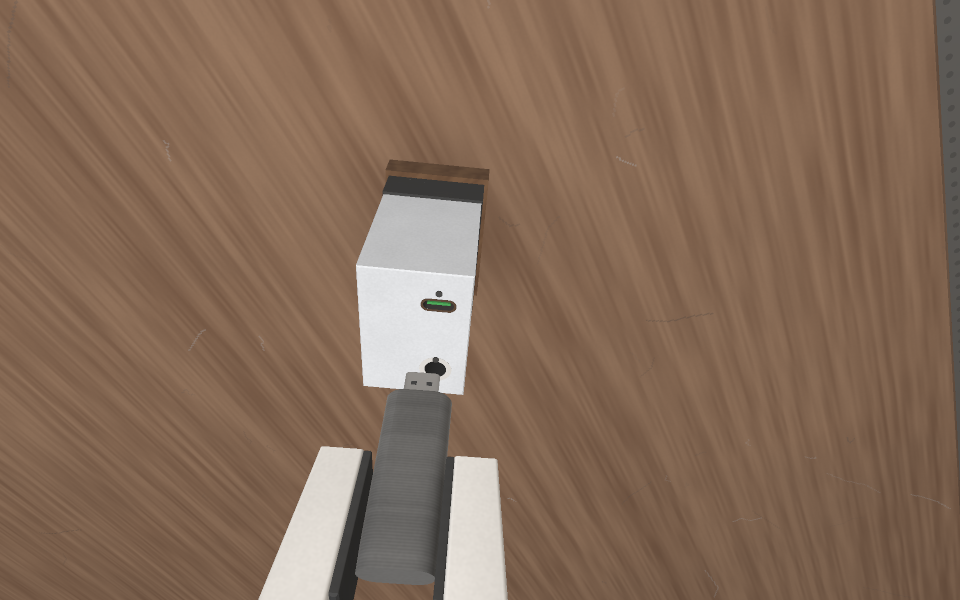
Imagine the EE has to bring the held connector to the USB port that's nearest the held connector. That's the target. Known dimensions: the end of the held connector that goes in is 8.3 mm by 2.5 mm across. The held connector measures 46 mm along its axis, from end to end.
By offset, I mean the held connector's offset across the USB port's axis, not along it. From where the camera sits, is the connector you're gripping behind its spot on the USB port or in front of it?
In front
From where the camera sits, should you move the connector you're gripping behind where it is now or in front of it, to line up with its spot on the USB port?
Behind
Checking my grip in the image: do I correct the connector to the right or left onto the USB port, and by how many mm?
Right, 0.9 mm
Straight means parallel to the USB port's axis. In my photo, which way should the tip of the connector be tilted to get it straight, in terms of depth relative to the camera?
Away from the camera
